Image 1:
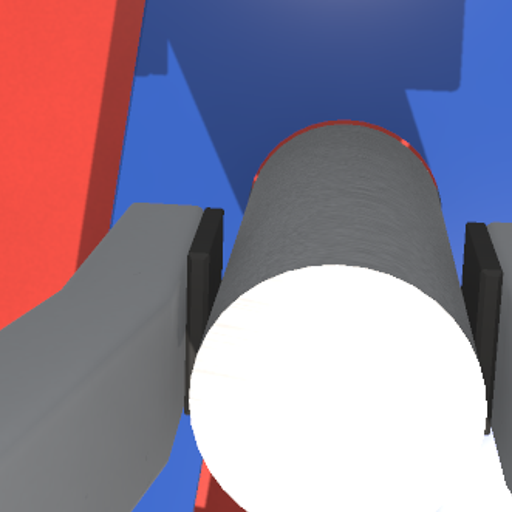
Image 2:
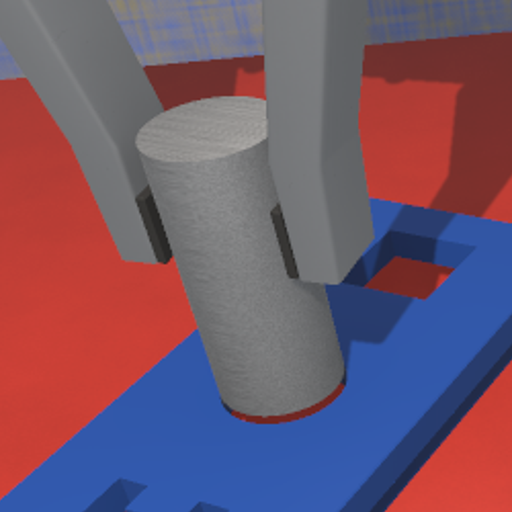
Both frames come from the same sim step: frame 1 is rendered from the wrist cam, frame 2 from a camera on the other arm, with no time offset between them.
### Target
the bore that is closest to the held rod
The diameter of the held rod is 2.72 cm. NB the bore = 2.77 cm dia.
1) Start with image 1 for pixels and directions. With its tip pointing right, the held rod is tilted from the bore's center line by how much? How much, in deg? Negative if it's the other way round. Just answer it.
1
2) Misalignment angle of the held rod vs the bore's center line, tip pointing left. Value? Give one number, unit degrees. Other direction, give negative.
-1
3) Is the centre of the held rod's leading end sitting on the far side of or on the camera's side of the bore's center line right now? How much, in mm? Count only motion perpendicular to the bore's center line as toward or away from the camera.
0.0 mm
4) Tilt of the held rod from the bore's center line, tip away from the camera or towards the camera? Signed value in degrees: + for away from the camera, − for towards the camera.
0
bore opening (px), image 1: (344, 214)
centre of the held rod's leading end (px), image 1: (344, 218)
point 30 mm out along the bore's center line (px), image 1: (344, 290)
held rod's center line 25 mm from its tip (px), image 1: (341, 280)
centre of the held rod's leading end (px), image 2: (282, 377)
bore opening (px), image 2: (284, 384)
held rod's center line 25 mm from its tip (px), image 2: (253, 278)
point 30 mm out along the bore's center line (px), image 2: (250, 265)
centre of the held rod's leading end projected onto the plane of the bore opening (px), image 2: (284, 384)
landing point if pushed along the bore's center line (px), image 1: (344, 214)
